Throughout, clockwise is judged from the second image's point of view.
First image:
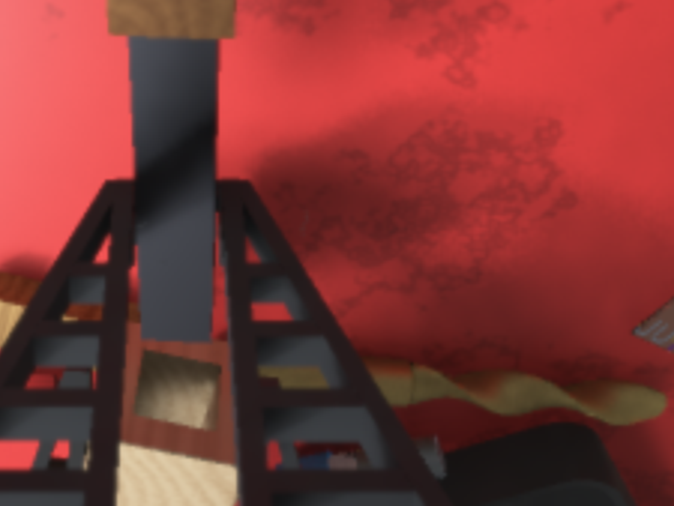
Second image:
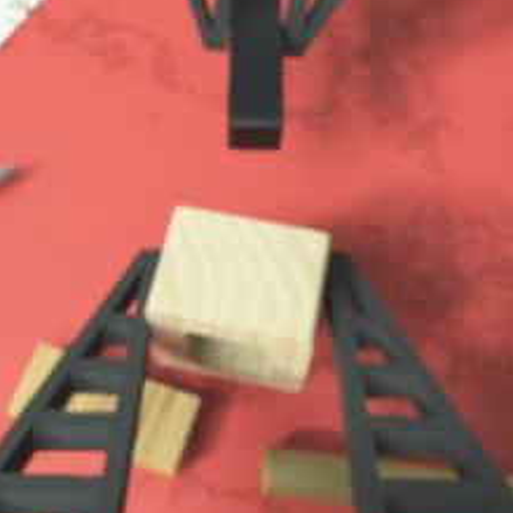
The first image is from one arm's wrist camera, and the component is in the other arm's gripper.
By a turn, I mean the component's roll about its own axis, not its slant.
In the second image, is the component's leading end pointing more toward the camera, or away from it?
Away
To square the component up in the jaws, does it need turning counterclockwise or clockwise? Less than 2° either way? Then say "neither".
neither
